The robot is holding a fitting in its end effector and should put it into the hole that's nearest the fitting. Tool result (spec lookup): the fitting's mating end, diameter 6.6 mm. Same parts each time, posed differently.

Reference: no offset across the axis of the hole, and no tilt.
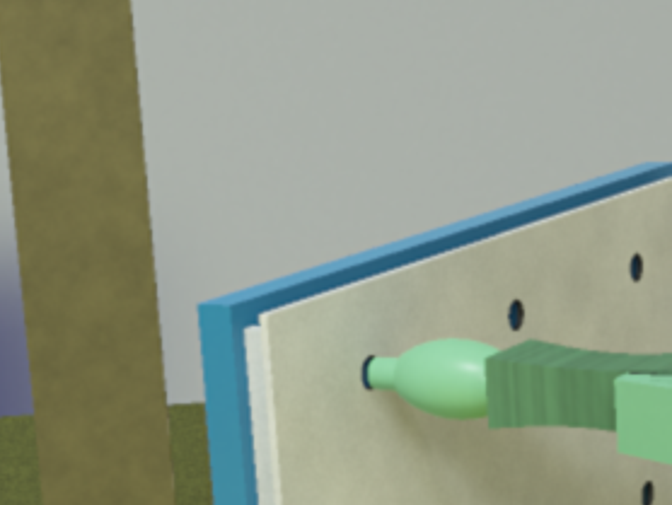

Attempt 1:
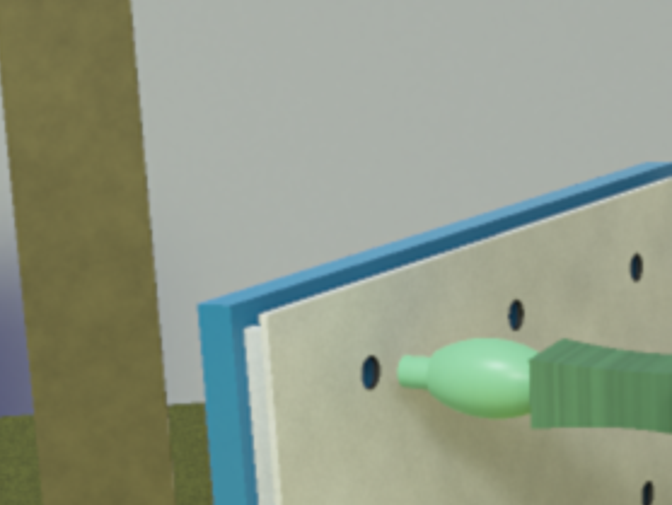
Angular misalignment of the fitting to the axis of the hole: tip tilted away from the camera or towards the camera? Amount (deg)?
towards, 7°
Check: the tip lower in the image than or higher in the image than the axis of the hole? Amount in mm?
higher, 0.7 mm

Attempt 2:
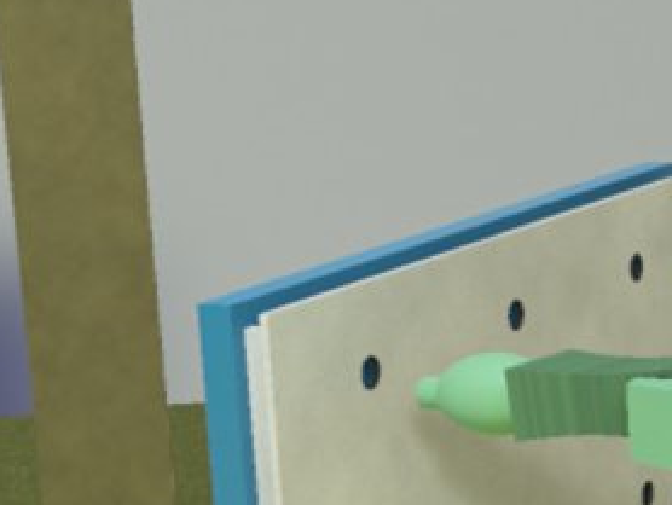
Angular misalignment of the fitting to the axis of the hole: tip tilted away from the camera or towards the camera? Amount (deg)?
away, 15°
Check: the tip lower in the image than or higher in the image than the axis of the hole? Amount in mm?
lower, 3.3 mm

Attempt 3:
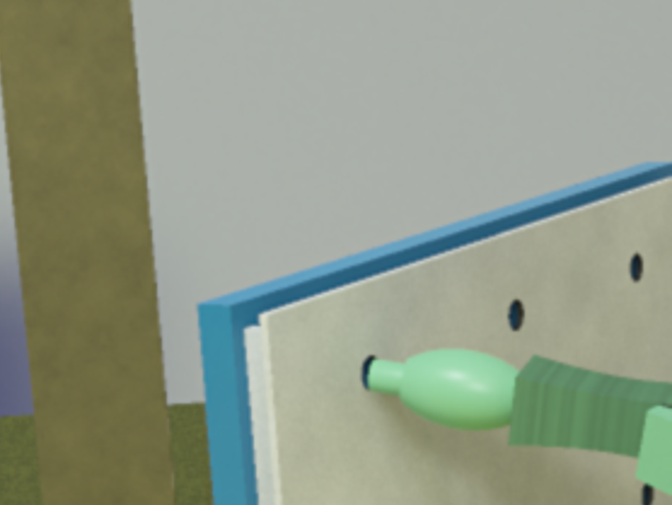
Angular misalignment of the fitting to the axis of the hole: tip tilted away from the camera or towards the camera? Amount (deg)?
towards, 19°
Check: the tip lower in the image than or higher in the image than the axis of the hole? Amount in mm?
lower, 0.5 mm

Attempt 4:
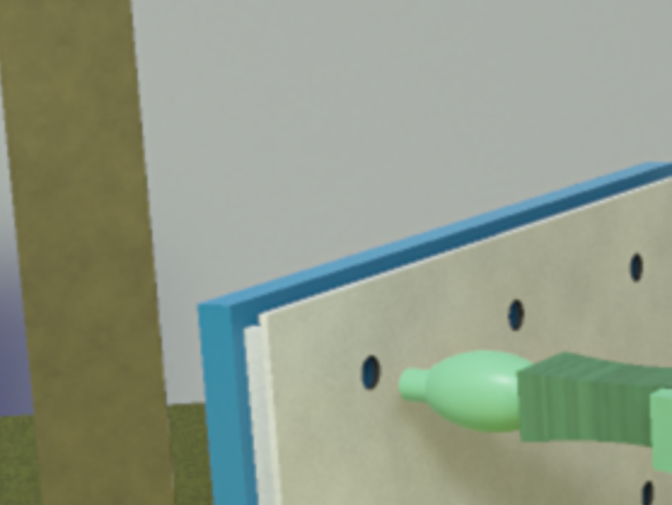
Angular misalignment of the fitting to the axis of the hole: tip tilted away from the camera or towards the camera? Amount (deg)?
away, 1°
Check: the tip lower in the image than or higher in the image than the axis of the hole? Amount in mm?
lower, 1.9 mm

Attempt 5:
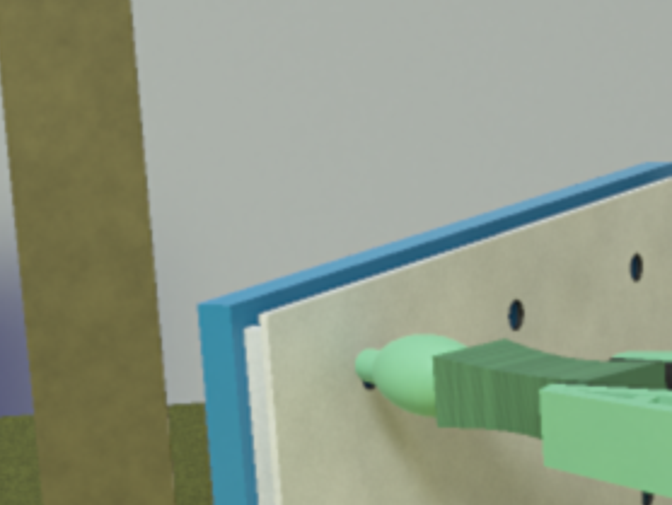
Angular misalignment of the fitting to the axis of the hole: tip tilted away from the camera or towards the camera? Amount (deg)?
away, 17°
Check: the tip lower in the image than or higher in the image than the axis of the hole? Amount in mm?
higher, 1.5 mm

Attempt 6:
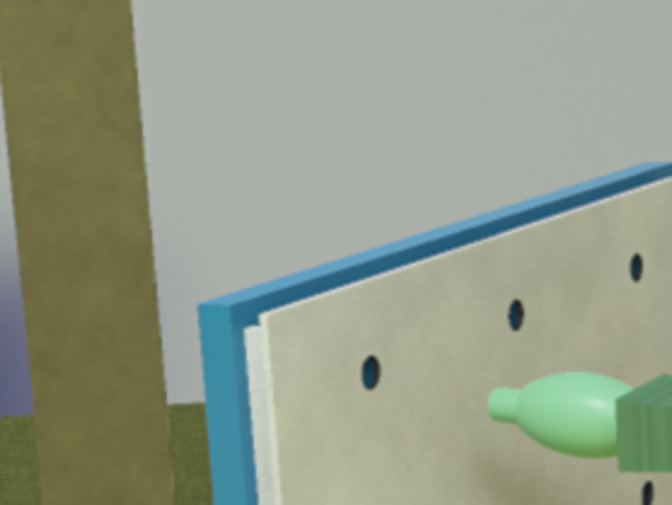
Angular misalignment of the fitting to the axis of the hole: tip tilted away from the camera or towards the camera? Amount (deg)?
away, 2°
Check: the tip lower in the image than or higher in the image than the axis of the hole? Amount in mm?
lower, 4.3 mm

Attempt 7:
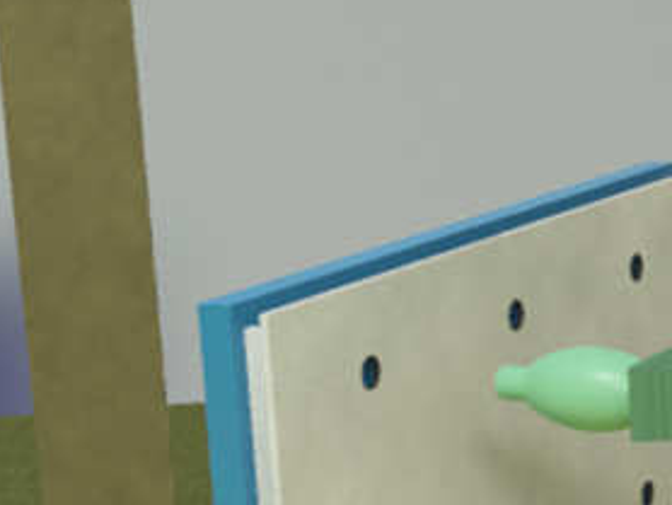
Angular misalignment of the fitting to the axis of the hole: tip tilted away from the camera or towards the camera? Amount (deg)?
0°
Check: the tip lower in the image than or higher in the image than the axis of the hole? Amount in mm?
0.0 mm
